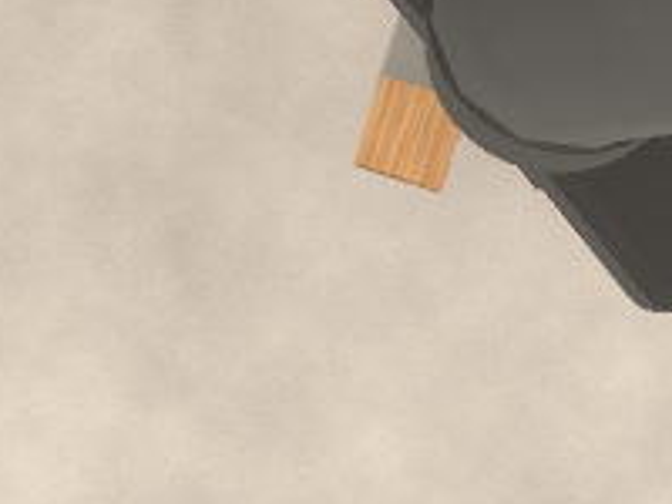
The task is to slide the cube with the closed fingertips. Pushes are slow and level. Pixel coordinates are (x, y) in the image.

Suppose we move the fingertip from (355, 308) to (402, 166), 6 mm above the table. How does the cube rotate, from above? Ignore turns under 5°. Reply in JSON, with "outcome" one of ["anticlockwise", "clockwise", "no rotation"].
{"outcome": "no rotation"}
